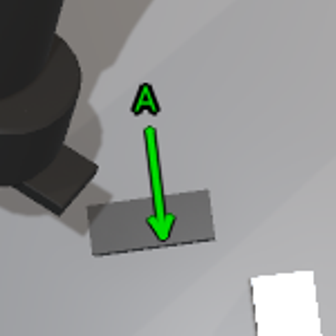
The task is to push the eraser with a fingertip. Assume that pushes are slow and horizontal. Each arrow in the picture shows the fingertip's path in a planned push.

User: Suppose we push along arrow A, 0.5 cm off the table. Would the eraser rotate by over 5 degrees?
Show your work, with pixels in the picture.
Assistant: The push goes from (149, 130) to (163, 236).
In the picture, it goes mostly down.
The center of mass is at (151, 223).
The push's line passes right of the center of mass.
Pushing down, right of the center of mass, turns it clockwise.
Answer: Yes
